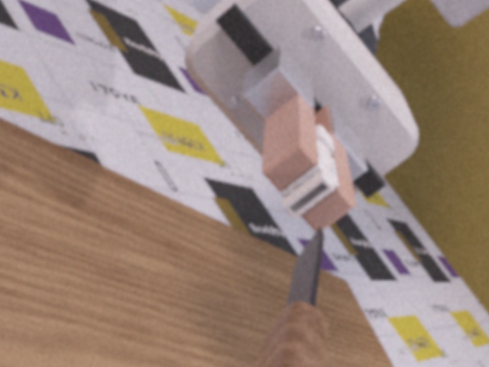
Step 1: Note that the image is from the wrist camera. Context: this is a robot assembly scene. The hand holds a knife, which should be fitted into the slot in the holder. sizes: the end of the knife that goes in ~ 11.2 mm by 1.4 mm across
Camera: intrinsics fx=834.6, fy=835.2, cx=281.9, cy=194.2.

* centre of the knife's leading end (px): [311, 240]
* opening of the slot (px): [308, 197]
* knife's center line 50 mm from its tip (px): [294, 336]
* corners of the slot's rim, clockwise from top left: [288, 207], [322, 181], [328, 188], [294, 213]
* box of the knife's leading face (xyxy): [300, 226, 322, 253]
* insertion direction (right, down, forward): [0.00, -0.39, 0.92]
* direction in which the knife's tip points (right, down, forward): [0.10, -0.32, 0.94]
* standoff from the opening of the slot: 26 mm
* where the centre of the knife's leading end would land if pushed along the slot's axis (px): [308, 198]
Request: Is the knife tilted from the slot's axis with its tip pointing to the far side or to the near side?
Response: far side
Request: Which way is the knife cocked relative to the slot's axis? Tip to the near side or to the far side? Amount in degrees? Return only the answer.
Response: far side, 5 degrees
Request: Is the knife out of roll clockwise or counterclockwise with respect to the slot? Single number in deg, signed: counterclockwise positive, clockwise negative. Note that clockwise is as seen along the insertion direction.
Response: 17
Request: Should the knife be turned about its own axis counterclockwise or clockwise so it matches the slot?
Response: clockwise
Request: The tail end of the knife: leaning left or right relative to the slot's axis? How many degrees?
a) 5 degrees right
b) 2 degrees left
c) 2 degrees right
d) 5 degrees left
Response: d
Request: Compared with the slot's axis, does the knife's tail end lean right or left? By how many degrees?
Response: left, 5 degrees
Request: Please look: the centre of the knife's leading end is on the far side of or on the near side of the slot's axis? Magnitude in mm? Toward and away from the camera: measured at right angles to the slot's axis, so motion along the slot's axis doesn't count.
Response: 0 mm
